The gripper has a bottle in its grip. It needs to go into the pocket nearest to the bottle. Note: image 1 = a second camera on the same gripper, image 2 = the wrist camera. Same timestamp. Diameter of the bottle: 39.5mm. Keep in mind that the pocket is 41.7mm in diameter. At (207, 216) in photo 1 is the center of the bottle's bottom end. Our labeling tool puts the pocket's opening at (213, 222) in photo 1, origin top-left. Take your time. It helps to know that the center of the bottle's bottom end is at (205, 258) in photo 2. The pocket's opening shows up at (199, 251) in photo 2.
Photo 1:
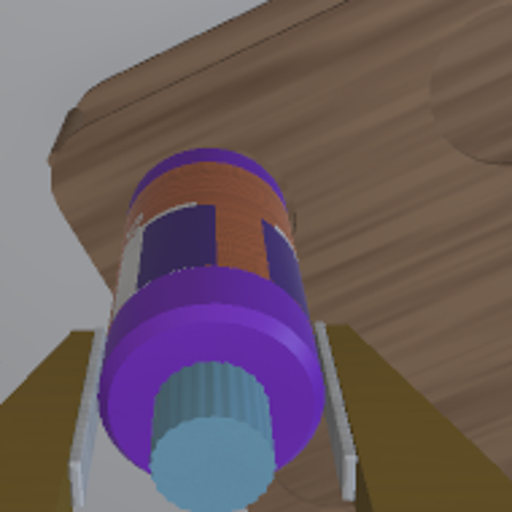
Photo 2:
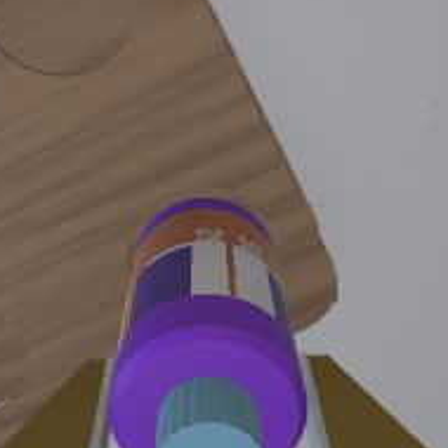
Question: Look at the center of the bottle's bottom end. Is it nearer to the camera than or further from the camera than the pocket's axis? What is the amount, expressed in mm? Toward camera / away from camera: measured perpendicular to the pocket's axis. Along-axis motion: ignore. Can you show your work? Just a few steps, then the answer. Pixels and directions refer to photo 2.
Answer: Photo 2: leading end at (205, 258), pocket at (199, 251)
Photo 1: leading end at (207, 216), pocket at (213, 222)
Let g be the gap along the axis, d the offset away from photo 2's camera, and s the offset to the right in photo 2
s ≈ 1.5 mm
In photo 2 it looks 1.8 mm out along the axis: 0.48 g + 0.88 d - 0.01 s = 1.8
In photo 1 it looks -1.6 mm out along the axis: 0.5 g - 0.86 d - 0.02 s = -1.6
Solving: g = 0.2 mm, d = 1.9 mm
So: further, 1.9 mm
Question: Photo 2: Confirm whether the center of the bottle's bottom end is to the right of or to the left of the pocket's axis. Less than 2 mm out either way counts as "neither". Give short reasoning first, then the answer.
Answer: Leading end at (205, 258), pocket at (199, 251)
Gap along the axis ≈ 0.3 mm
Pushed straight in, it lands at (204, 257)
Its miss has a component of 5.3 px to the right
Scale that way ≈ 3.48 px/mm
Offset = 5.3 / 3.48 = 1.5 mm
So: neither
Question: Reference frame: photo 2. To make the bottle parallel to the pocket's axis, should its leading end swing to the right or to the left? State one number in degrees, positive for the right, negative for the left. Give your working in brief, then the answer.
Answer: Leading end at (205, 258)
50 mm back along its center line: (207, 372)
If it were straight, that would be at (207, 373)
The difference has a component of 0.1 px to the right
At about 4.64 px/mm, that's 0.1 / 4.64 = 0.0 mm
Its back end leans asin(0.0 / 50) = 0° that way
So: 0
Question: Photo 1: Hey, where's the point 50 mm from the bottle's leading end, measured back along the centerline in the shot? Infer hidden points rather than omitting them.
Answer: (210, 352)
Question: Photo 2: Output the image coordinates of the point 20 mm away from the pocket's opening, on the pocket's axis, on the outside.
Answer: (199, 289)
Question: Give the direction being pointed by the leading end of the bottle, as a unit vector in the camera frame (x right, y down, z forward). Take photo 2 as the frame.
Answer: [-0.01, -0.28, 0.96]
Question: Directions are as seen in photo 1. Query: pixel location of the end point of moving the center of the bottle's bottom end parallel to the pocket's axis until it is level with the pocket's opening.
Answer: (207, 215)
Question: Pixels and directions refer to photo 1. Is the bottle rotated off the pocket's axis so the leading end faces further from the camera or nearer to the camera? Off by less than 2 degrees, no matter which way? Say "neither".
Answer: neither
